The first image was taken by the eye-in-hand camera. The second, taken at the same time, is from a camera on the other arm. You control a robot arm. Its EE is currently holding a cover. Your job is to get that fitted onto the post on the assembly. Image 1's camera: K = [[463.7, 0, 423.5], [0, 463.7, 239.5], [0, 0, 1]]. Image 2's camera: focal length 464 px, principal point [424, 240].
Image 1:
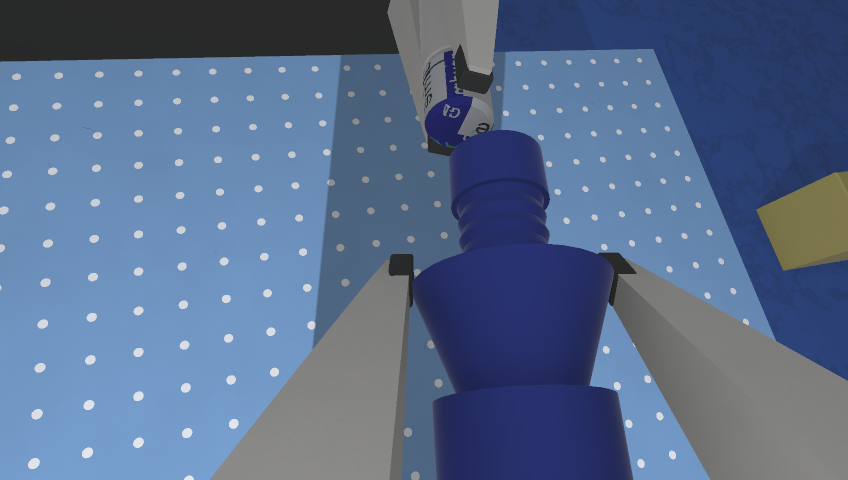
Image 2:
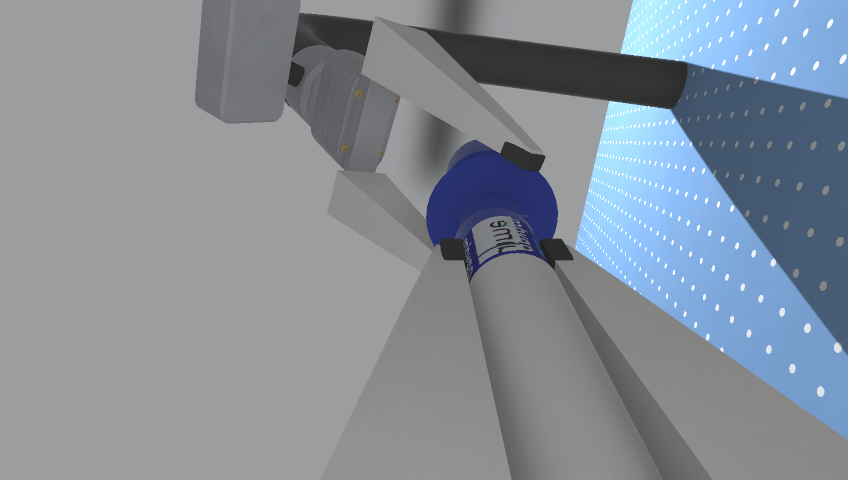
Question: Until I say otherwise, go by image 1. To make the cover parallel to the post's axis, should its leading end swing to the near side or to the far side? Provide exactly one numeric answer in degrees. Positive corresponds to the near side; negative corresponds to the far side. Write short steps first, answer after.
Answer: Leading end at [494, 160]
50 mm back along its center line: [510, 300]
If it were straight, that would be at [513, 294]
The difference has a component of 6.3 px to the far side
At about 1.48 px/mm, that's 6.3 / 1.48 = 4.3 mm
Its rear end leans asin(4.3 / 50) = 5° that way, so its leading end points to the near side
=> -5

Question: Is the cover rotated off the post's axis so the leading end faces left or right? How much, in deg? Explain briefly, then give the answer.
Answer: Leading end at [494, 160]
50 mm back along its center line: [510, 300]
If it were straight, that would be at [513, 294]
The difference has a component of 3.1 px left
At about 3.56 px/mm, that's 3.1 / 3.56 = 0.9 mm
Its rear end leans asin(0.9 / 50) = 1° that way, so its leading end points right
=> right, 1°

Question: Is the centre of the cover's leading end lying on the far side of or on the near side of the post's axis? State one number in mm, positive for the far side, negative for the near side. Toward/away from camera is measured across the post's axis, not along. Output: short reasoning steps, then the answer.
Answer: Image 1: leading end at [494, 160], post at [459, 127]
Image 2: leading end at [497, 267], post at [498, 247]
Let g be the gap along the axis, d the offset away from image 1's camera, and s the offset to the right in image 1
s ≈ 10.4 mm
In image 1 it looks 12.0 mm out along the axis: 0.7 g + 0.71 d - 0.03 s = 12.0
In image 2 it looks -6.6 mm out along the axis: 0.47 g - 0.65 d - 0.6 s = -6.6
Solving: g = 9.8 mm, d = 7.7 mm
=> 7.7
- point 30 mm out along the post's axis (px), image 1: [466, 198]
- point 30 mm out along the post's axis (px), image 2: [486, 212]
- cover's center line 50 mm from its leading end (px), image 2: [490, 216]
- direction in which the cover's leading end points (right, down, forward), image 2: [-0.08, 0.41, -0.91]
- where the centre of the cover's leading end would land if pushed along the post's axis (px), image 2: [501, 281]
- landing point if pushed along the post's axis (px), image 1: [491, 139]
